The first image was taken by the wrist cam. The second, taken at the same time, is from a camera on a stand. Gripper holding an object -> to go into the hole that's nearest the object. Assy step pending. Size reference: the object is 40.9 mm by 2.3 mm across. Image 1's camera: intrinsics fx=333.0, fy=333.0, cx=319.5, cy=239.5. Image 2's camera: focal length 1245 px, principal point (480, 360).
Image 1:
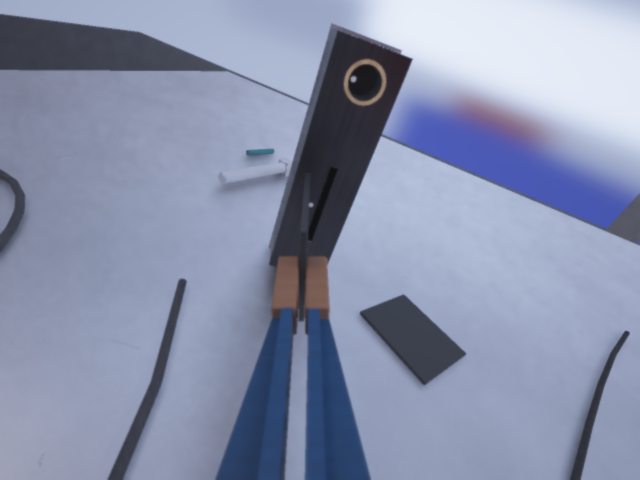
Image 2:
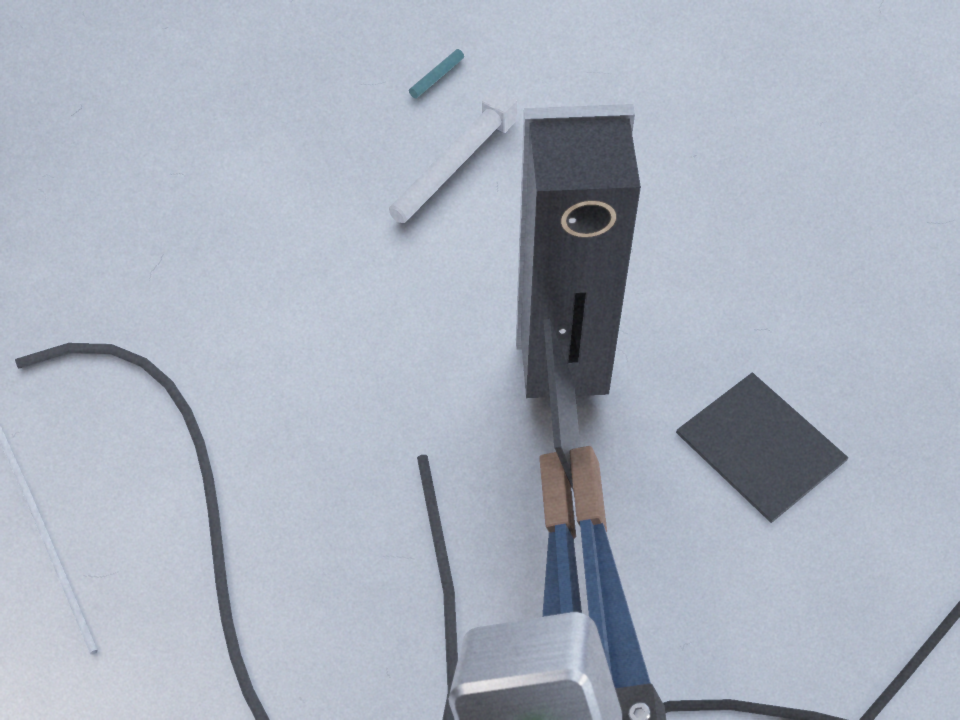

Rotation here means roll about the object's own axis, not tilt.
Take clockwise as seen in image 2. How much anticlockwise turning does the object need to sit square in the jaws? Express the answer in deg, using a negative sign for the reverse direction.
2

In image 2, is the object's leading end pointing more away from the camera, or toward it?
away

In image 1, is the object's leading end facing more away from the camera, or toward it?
away

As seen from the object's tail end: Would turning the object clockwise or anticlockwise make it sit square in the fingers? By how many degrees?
2° anticlockwise
